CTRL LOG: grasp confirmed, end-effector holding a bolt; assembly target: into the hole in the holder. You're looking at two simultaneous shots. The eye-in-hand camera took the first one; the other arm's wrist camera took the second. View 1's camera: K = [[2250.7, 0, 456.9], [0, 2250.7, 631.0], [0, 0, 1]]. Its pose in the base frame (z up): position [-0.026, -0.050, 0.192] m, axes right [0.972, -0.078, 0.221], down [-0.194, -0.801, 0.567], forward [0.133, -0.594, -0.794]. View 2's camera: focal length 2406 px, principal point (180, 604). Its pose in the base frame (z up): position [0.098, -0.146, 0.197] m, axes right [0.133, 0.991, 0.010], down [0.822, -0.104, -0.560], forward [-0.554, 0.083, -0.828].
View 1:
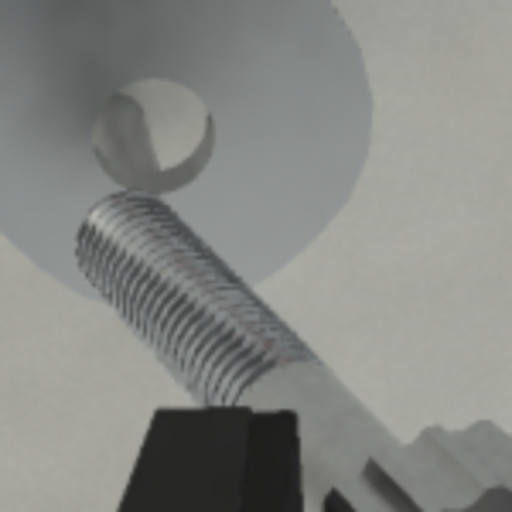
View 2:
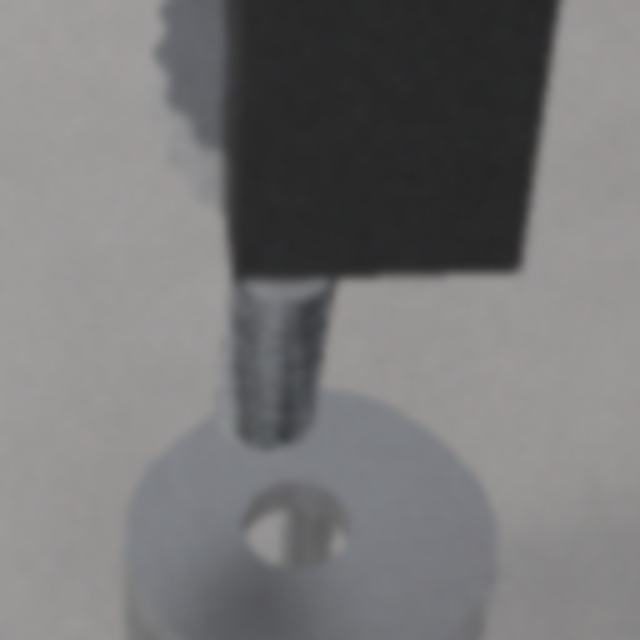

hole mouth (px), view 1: (154, 137)
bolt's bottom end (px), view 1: (124, 240)
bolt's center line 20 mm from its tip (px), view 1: (237, 361)
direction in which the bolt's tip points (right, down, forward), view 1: [-0.47, -0.52, 0.72]
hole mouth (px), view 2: (296, 524)
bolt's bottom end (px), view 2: (265, 411)
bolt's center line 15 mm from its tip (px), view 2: (276, 331)
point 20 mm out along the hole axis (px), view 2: (309, 372)
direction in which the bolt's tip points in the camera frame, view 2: [-0.02, 0.32, 0.95]
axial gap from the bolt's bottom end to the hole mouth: 11.0 mm
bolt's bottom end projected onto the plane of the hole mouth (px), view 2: (260, 492)
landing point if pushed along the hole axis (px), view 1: (109, 177)
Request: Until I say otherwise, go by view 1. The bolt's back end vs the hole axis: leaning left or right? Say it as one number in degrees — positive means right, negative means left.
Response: 15
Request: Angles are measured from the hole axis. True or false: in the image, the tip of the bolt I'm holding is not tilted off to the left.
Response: False
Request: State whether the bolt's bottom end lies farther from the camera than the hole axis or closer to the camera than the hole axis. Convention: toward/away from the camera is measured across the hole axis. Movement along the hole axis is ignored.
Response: farther
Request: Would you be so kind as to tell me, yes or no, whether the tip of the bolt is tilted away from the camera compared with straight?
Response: No
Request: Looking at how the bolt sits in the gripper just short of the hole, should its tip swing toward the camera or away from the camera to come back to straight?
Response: Its tip should swing 3° away from the camera.
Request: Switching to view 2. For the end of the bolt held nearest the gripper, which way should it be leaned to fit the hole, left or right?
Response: left
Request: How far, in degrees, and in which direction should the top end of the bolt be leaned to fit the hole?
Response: 2° to the left
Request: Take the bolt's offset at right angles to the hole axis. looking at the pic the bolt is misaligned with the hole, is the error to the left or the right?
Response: to the left
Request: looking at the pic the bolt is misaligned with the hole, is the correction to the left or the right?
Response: to the right
